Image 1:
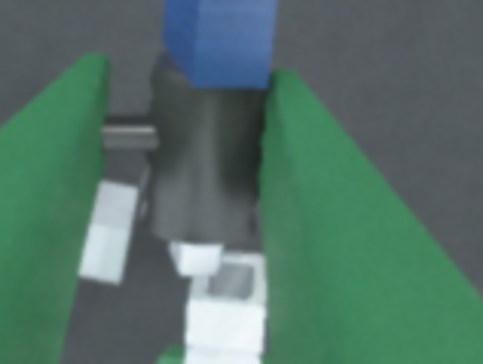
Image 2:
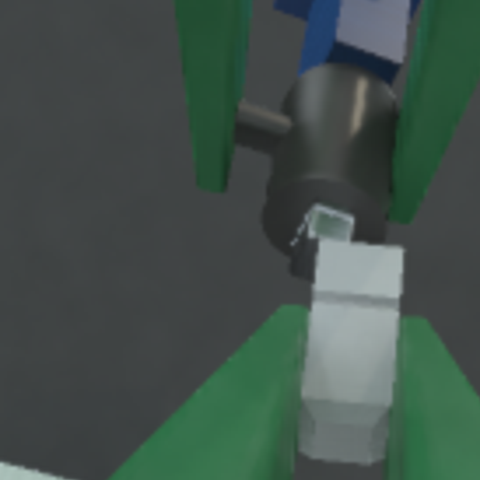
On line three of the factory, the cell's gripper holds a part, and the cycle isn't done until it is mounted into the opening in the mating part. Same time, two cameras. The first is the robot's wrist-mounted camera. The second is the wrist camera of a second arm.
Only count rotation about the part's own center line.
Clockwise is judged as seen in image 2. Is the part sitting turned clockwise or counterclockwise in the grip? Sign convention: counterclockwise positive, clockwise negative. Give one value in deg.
-13
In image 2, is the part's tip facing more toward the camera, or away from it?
toward
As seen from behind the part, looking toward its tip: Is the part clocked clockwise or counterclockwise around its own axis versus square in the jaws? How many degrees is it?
13° counterclockwise
